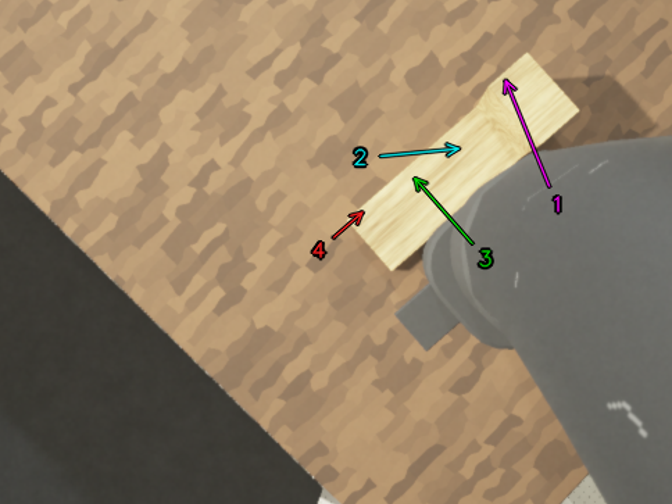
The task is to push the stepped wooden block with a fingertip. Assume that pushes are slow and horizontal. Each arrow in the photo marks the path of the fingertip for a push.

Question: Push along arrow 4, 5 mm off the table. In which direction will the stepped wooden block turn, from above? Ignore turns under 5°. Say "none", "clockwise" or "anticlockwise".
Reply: none
